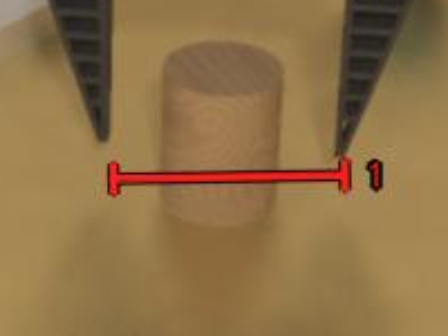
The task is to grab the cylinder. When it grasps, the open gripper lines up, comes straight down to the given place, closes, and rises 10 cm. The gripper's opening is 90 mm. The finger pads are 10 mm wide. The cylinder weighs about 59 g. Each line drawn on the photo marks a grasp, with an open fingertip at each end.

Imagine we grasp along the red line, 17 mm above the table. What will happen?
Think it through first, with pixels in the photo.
Open fingertips: (113, 179) and (344, 175)
Way in: clear.
The fingers overlap it by 40 mm from their tips.
Width at the pads: 44 mm
Once gripped, the pads press on it about 15° from head-on.
Weight: about 59 g
Center of mass: (220, 133), 15 mm horizontally from the middle of where it's gripped
The pads can hold that.
Answer: It's held firmly, and lifts cleanly.
